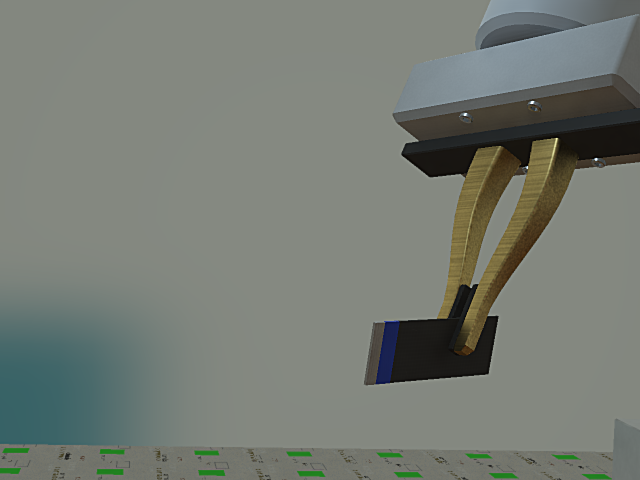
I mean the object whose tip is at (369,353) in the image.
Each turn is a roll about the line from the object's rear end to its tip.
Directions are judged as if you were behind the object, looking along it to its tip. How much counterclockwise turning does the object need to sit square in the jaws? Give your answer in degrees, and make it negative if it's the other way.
-16
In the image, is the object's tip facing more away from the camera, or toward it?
toward
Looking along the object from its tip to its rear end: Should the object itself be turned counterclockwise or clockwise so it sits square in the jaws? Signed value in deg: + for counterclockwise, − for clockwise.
16
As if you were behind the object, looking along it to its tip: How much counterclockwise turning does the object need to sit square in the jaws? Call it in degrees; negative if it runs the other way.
-16
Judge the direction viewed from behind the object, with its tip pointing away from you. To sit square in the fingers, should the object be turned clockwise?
yes
